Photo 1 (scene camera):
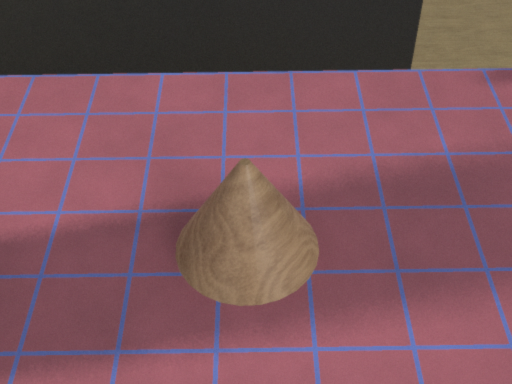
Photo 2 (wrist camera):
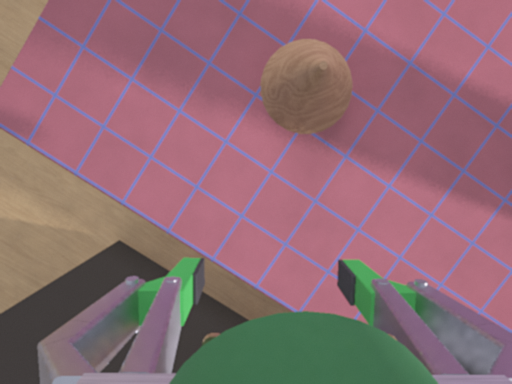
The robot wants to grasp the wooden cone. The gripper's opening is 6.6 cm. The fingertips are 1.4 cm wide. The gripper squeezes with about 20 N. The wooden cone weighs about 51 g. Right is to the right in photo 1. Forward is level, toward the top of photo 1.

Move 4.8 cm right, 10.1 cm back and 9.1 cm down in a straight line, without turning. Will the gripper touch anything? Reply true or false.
true
